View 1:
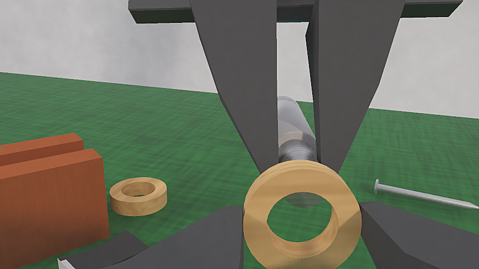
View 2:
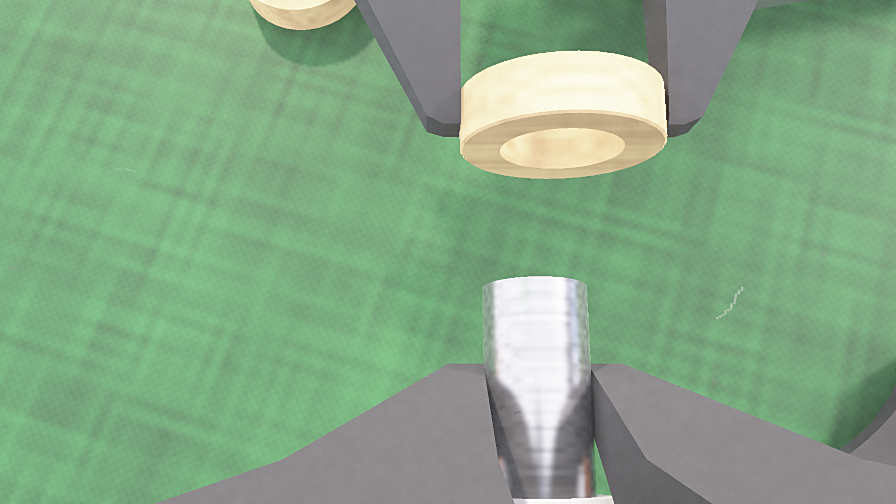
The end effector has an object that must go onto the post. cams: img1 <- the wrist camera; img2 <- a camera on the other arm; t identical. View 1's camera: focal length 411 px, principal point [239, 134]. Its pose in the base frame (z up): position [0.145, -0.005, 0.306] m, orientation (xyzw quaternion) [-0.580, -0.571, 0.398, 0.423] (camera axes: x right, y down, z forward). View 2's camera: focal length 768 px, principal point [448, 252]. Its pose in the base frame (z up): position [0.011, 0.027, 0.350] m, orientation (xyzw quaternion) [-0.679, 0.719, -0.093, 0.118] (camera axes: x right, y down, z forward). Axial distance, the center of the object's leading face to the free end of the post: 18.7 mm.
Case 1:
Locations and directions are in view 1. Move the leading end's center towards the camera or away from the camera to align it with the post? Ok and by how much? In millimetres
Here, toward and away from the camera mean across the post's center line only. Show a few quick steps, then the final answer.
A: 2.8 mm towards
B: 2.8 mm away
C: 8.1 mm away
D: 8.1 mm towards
View 1: leading end at [298, 211], post at [304, 187]
View 2: leading end at [561, 149], post at [534, 288]
Let g be the gap along the axis, d the offset away from view 1's camera, and s the offset to the right in view 1
s ≈ -3.5 mm
In view 1 it looks 5.4 mm out along the axis: 0.43 g + 0.9 d + 0.03 s = 5.4
In view 2 it looks 18.6 mm out along the axis: 0.98 g - 0.19 d + 0.08 s = 18.6
Solving: g = 18.7 mm, d = -2.8 mm
=> B
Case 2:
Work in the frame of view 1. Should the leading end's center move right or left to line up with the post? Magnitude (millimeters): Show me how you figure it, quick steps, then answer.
Leading end at [298, 211], post at [304, 187]
Gap along the axis ≈ 18.7 mm
Pushed straight on, it lands at [290, 182]
Its miss has a component of 11.7 px left
Scale that way ≈ 3.4 px/mm
Offset = 11.7 / 3.4 = 3.4 mm
=> Right, 3.4 mm
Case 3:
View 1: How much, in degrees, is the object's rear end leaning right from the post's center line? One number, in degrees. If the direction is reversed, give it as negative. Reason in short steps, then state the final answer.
Leading end at [298, 211]
10 mm back along its center line: [303, 230]
If it were straight, that would be at [303, 232]
The difference has a component of 1.0 px right
At about 4.41 px/mm, that's 1.0 / 4.41 = 0.2 mm
Its rear end leans asin(0.2 / 10) = 1° that way, so its leading end points left
=> 1
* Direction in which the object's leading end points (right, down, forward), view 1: [0.02, -0.23, 0.97]
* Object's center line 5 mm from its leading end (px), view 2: [560, 115]
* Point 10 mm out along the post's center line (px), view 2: [532, 215]
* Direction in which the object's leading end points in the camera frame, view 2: [0.01, 0.98, -0.20]
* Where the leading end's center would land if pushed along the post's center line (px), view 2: [567, 285]
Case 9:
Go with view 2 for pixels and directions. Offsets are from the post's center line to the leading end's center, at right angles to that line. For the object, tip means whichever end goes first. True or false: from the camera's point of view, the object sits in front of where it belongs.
True
